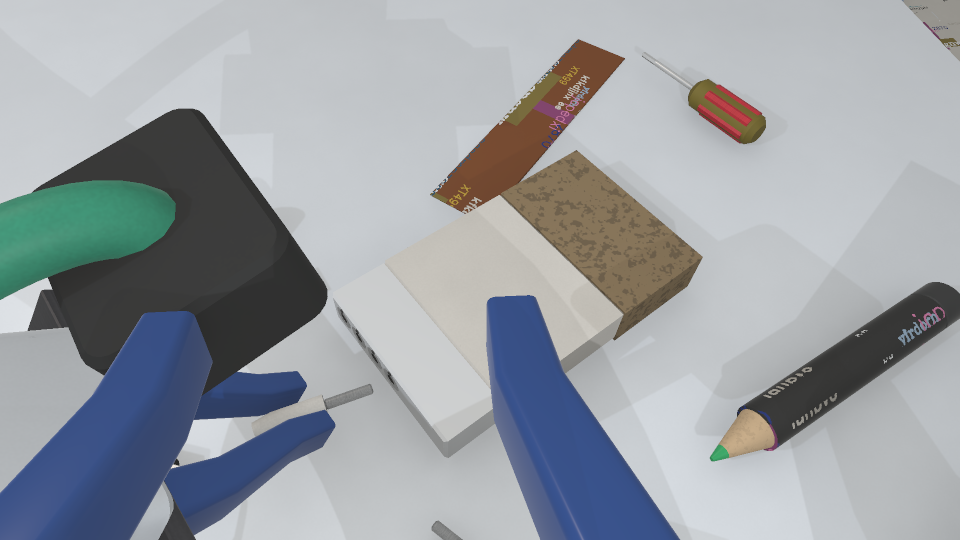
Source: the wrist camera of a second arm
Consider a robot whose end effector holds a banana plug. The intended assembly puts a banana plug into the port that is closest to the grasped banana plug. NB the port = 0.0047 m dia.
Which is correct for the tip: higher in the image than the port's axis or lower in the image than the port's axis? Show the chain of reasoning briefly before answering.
Tip at (372, 388), port at (390, 379)
Gap along the axis ≈ 8.1 mm
Pushed straight in, it lands at (390, 376)
Its miss has a component of 2.8 px toward the top of the picture
Scale that way ≈ 2.64 px/mm
Offset = 2.8 / 2.64 = 1.1 mm
So: Higher
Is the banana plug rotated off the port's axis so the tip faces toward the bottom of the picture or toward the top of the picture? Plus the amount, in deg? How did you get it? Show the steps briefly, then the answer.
Tip at (372, 388)
30 mm back along its center line: (292, 416)
If it were straight, that would be at (300, 435)
The difference has a component of 20.6 px toward the top of the picture
At about 2.79 px/mm, that's 20.6 / 2.79 = 7.4 mm
Its tail end leans asin(7.4 / 30) = 14° that way, so its tip points toward the bottom of the picture
So: Down, 14 degrees
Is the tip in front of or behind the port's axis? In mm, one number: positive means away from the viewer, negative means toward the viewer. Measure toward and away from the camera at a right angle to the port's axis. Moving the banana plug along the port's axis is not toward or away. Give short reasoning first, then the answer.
Tip at (372, 388), port at (390, 379)
Gap along the axis ≈ 8.1 mm
Pushed straight in, it lands at (390, 376)
Its miss has a component of 1.5 px toward the viewer
Scale that way ≈ 0.49 px/mm
Offset = 1.5 / 0.49 = 3.1 mm
So: -3.1
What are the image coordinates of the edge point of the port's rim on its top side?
(387, 374)
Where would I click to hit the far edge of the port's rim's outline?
(390, 380)
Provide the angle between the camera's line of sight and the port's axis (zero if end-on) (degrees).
80 degrees
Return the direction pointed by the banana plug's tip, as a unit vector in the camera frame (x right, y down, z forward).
[0.93, -0.29, 0.24]
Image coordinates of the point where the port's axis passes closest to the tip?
(372, 391)
